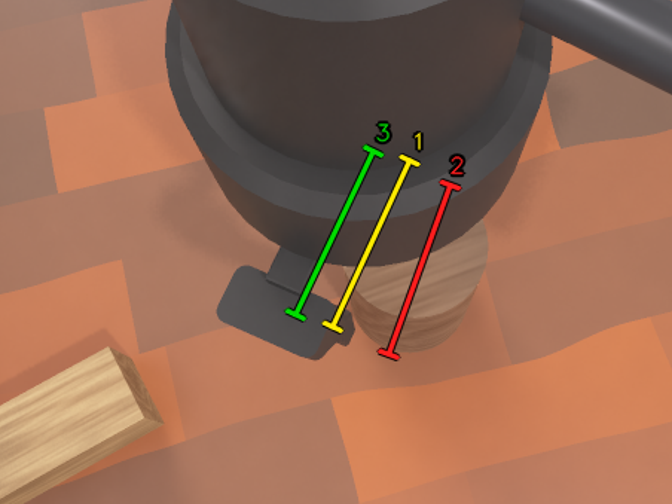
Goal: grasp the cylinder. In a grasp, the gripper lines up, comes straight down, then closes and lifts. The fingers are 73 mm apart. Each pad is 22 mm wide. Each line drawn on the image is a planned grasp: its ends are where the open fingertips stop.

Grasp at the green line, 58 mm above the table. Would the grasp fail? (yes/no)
yes
